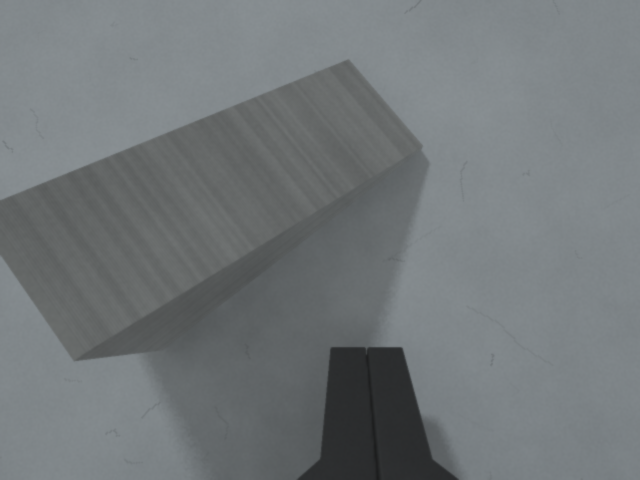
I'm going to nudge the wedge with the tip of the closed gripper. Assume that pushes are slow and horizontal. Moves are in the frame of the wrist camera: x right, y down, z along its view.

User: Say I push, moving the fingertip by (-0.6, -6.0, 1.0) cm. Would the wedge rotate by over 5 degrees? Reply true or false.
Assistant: true

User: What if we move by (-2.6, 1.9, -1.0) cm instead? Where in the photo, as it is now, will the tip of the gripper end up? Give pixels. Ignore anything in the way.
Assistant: (240, 474)

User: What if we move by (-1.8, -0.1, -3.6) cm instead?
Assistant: (270, 420)

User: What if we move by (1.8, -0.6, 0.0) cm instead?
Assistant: (444, 343)
